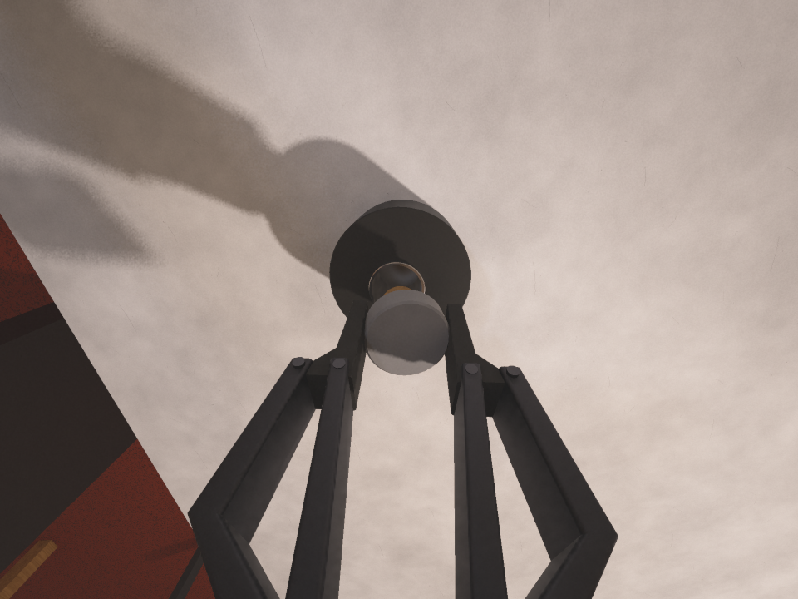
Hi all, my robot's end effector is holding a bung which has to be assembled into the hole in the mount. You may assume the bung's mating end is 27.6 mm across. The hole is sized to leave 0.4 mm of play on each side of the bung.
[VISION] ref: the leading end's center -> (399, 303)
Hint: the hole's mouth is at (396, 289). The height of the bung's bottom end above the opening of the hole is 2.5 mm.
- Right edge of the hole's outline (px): (421, 292)
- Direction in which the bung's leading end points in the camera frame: [-0.09, -0.40, 0.91]
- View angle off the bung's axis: 25°
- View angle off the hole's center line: 22°
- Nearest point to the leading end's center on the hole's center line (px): (396, 291)
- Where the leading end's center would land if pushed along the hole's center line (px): (399, 301)
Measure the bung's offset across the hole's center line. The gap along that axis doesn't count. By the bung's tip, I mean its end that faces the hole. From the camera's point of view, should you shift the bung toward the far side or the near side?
The near side
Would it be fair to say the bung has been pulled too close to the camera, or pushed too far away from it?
pushed
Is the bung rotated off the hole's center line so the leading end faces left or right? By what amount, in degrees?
Left, 7°
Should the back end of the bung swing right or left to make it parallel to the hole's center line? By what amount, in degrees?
Left, 7°
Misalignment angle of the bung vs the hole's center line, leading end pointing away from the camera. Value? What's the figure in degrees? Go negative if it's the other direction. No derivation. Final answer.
0
